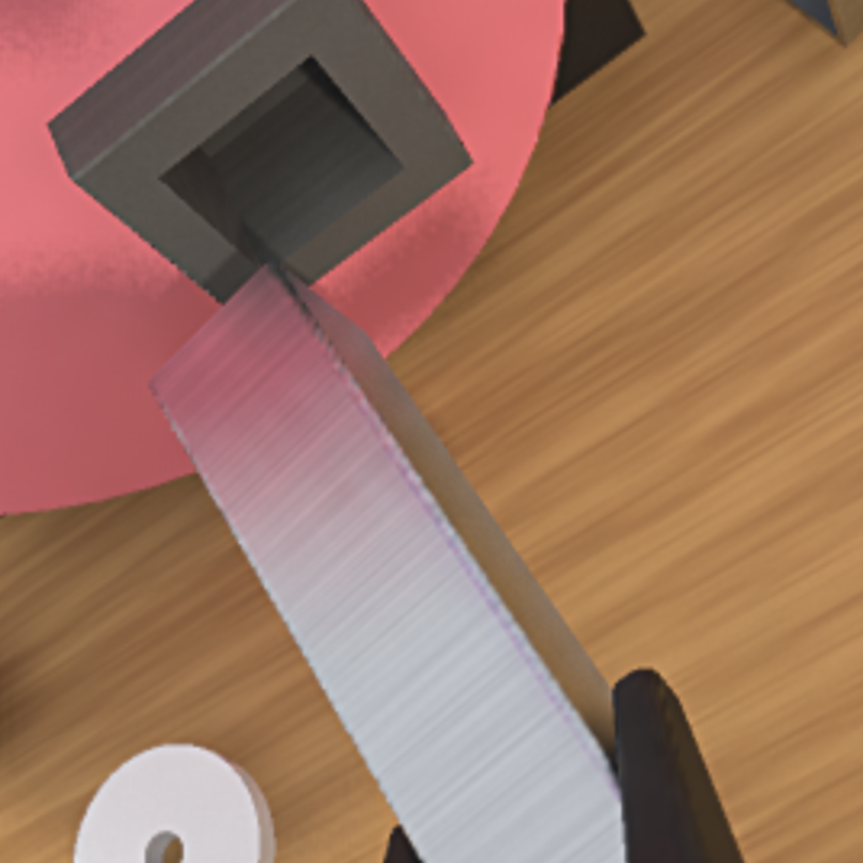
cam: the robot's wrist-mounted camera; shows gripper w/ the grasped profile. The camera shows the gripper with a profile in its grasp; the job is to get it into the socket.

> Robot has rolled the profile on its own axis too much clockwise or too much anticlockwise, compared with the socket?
anticlockwise

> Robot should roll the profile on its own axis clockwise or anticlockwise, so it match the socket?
clockwise

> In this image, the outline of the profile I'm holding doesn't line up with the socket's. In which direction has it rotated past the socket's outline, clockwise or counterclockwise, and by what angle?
Counterclockwise, 4°.

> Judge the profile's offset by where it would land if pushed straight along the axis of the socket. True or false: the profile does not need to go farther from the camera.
True

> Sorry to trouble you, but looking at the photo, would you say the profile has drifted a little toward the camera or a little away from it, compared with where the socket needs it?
away

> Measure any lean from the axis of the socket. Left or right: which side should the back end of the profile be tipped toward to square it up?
Left

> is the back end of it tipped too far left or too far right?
right

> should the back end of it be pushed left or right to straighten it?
left

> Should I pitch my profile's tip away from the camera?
No.

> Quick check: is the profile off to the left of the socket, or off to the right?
It's off to the left.

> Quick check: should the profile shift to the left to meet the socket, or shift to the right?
It should shift to the right.

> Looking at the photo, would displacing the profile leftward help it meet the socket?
No
